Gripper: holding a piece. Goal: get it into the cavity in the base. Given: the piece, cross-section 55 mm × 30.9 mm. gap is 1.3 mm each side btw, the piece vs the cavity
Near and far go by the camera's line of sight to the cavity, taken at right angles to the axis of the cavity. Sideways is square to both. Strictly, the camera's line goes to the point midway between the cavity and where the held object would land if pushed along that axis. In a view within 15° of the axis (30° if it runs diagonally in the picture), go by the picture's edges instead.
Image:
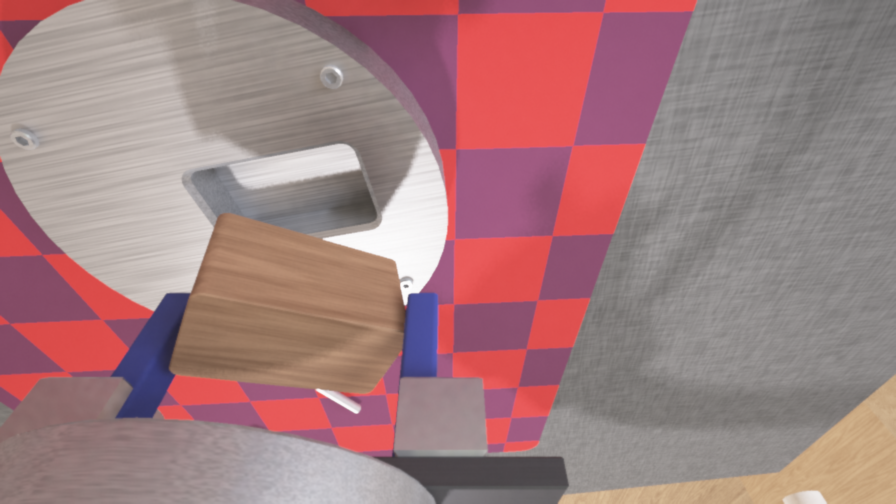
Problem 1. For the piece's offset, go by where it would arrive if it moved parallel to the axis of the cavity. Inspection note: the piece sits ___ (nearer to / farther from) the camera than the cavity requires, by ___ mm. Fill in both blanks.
Farther from, 5.2 mm
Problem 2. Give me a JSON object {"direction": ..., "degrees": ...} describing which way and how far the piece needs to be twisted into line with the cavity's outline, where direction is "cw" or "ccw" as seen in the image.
{"direction": "ccw", "degrees": 41}
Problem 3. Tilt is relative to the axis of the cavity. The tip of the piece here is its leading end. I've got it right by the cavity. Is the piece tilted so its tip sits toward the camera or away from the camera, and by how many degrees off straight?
Tip away from the camera, 6°
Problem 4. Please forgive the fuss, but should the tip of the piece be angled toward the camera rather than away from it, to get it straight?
Yes
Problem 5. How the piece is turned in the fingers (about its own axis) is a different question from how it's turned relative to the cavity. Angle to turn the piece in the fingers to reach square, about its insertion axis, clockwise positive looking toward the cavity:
-31°
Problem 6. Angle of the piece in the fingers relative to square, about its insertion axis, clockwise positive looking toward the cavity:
+31°
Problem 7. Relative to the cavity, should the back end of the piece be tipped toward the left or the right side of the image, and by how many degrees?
Toward the left side, 8 degrees
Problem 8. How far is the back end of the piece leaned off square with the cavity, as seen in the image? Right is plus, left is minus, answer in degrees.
8°
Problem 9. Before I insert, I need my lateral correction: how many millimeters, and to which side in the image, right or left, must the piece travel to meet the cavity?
12.0 mm, left
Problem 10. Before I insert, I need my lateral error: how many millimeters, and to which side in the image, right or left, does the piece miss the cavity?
12.0 mm, right
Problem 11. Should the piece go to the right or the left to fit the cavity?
It should go to the left.
